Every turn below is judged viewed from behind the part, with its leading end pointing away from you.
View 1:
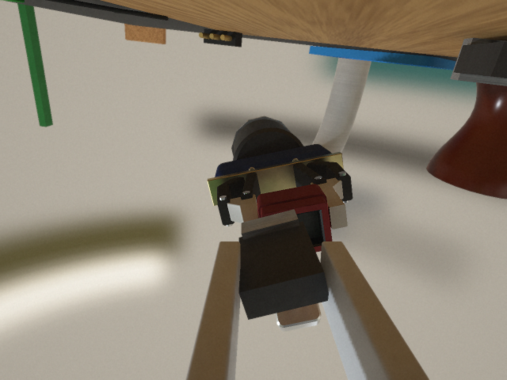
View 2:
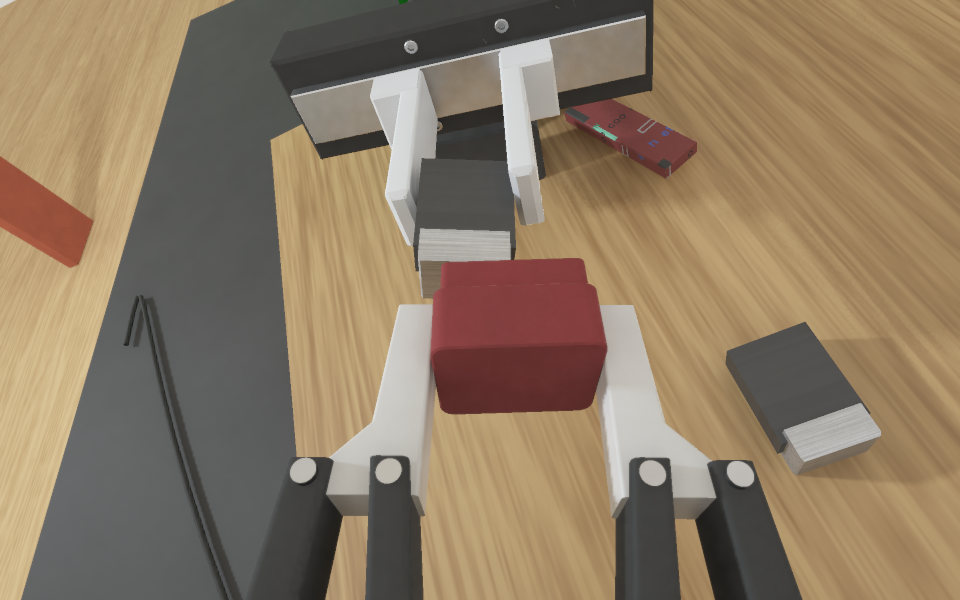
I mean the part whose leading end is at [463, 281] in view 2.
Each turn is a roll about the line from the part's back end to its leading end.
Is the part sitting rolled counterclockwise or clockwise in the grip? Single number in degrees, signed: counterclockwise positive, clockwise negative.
15
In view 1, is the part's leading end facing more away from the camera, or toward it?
away
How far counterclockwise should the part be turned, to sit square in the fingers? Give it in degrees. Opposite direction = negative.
-15
